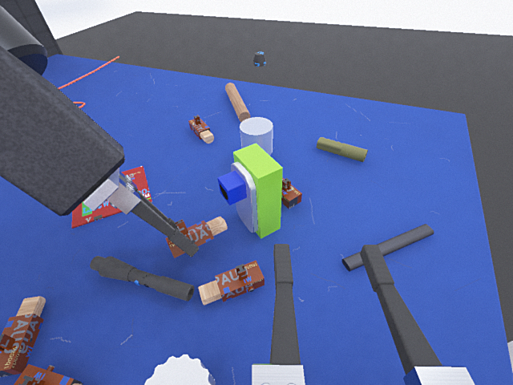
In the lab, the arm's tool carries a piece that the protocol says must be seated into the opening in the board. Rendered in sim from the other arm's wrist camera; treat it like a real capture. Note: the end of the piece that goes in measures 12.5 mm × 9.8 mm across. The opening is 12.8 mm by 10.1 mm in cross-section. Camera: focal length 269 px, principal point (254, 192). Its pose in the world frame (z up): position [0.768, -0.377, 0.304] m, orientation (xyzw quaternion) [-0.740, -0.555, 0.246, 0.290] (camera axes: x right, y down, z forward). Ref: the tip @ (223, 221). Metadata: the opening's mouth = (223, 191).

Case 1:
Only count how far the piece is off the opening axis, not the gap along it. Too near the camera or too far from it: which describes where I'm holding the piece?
Too far from it.
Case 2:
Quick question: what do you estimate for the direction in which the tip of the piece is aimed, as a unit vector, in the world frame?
[-0.27, 0.96, 0.01]
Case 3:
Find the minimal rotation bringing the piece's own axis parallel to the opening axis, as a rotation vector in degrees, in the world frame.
[0, 0, 0]
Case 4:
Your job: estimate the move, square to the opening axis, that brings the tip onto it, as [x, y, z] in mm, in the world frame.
[0.2, 0.1, 31.0]
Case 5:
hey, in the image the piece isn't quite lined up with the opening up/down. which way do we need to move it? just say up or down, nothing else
up
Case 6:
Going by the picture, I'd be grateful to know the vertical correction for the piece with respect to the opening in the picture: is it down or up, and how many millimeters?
Up, 20.0 mm
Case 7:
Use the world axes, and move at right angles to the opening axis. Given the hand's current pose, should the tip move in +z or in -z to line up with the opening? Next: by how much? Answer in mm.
+z, 31.0 mm
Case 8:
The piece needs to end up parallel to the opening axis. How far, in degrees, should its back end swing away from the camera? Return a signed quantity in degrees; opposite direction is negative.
0
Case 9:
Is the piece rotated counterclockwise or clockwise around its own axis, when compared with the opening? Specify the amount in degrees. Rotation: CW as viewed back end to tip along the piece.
Can't tell exactly from this view: somewhere between 10° counterclockwise and 39° counterclockwise. A closer look or another angle would help.
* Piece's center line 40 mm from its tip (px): (174, 245)
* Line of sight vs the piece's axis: 79°
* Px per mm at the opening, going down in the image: 1.4
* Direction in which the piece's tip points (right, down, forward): [0.86, -0.40, 0.33]
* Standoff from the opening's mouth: 4.2 mm
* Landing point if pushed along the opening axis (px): (228, 219)
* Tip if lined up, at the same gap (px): (218, 194)
